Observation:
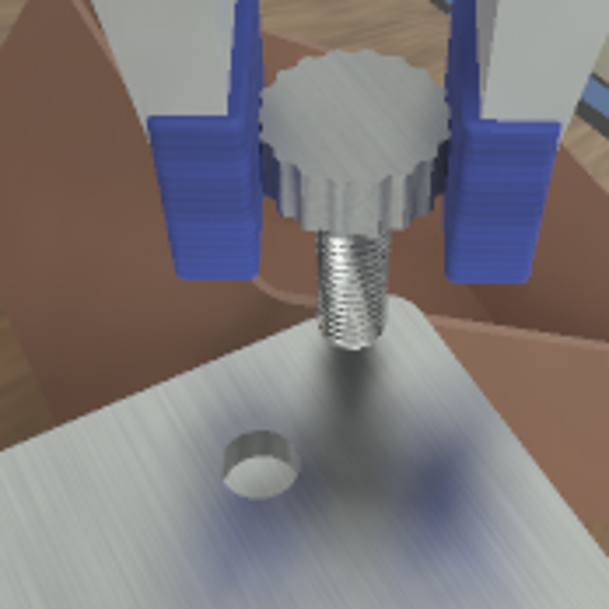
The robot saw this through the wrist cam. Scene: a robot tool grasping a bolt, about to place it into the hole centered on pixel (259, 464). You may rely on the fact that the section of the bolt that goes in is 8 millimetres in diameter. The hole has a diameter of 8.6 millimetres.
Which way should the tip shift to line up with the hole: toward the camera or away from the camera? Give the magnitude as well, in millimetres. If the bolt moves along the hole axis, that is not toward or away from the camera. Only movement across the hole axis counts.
toward, 16.3 mm

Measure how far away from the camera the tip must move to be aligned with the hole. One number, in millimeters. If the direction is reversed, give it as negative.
-16.3

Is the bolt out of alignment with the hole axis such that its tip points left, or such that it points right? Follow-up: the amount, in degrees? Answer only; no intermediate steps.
0°

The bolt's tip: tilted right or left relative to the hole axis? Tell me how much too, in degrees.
0°

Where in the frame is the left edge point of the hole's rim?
x=219, y=465

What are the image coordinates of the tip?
x=351, y=323

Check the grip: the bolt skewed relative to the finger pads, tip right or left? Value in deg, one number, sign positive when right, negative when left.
0

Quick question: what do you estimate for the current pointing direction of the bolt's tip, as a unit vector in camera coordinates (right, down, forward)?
[-0.01, 0.67, 0.74]

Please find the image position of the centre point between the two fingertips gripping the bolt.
x=353, y=197

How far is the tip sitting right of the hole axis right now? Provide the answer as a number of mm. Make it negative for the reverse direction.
10.6

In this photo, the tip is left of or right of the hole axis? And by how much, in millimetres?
right, 10.6 mm

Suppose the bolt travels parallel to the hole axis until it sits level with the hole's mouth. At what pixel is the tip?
x=351, y=341

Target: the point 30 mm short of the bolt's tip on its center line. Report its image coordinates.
x=354, y=131

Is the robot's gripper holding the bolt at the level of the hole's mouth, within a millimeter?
no

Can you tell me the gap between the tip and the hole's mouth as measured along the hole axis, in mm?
3.3 mm

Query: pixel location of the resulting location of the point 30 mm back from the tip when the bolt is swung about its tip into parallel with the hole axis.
x=354, y=131

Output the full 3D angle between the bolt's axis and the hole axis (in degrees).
0°
